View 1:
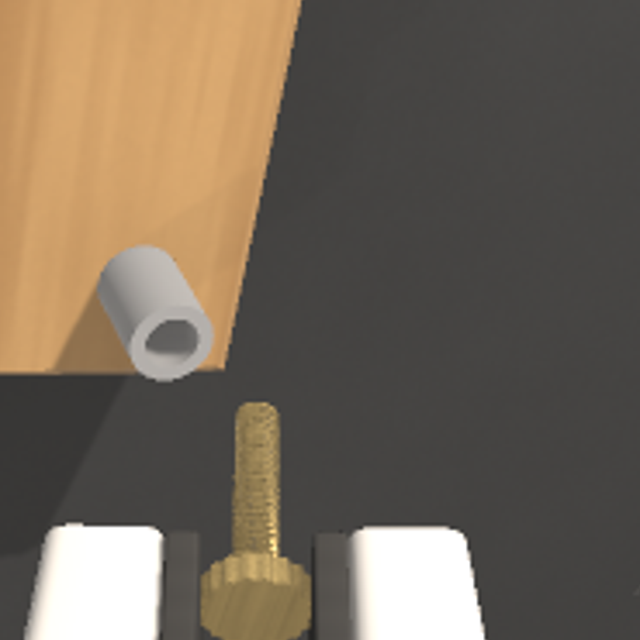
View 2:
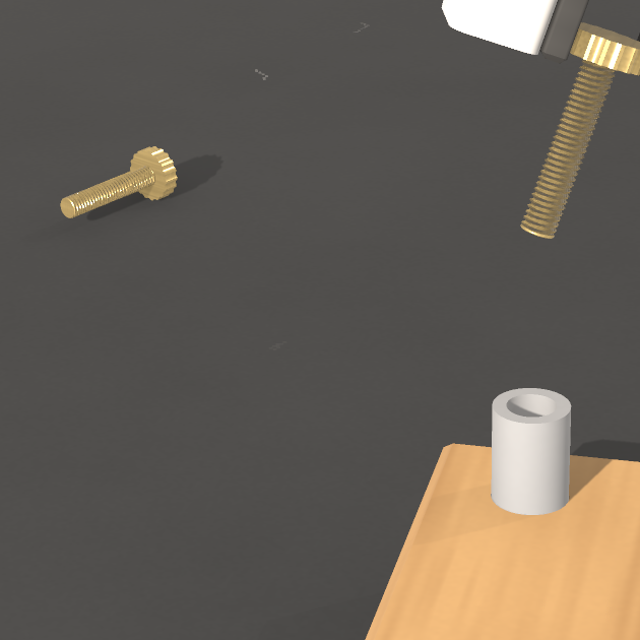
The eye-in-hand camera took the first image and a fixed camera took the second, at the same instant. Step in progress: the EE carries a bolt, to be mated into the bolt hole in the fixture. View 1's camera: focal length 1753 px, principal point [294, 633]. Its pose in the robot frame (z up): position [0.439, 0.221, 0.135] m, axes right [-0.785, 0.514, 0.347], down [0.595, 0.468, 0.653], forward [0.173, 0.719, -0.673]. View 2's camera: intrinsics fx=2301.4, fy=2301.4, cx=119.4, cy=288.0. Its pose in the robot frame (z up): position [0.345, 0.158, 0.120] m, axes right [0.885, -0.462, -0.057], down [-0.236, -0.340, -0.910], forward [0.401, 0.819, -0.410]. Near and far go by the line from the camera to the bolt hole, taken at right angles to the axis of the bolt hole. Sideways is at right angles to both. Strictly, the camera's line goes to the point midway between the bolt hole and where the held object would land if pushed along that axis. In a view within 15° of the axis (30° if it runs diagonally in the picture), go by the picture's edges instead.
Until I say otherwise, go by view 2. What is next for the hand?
Swing the bolt's rear end 18.9 deg to the left and 11.1 deg toward the viewer, pivoting on its tip. Shift the bolt 6.6 mm away from the viewer. Then slide it straight in.
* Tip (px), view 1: [257, 415]
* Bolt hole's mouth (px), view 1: [172, 343]
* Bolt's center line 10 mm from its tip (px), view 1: [256, 527]
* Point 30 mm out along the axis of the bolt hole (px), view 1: [306, 585]
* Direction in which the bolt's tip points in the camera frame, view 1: [-0.01, -0.80, 0.60]
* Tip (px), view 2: [536, 232]
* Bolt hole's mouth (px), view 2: [531, 405]
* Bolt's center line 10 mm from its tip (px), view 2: [579, 118]
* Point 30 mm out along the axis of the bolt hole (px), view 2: [537, 84]
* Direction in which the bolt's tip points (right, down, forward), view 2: [-0.30, 0.91, 0.28]
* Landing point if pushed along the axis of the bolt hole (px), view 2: [532, 441]
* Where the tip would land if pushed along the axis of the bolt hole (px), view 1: [171, 270]
